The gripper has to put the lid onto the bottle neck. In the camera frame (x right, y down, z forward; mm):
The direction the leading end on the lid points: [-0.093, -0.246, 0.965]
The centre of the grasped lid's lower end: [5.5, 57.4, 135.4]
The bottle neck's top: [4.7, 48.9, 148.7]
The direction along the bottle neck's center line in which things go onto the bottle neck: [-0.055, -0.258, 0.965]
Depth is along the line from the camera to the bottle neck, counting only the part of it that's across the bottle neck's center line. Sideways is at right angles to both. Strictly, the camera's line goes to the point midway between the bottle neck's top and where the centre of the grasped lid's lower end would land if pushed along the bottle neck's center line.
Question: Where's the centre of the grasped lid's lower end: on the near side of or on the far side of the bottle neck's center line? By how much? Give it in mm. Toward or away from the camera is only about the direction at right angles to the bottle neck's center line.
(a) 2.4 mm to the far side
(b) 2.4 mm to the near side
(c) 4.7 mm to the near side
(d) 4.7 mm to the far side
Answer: d
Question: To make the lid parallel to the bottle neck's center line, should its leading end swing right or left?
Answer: right
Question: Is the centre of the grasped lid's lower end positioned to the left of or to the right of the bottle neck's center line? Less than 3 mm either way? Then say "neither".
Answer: neither
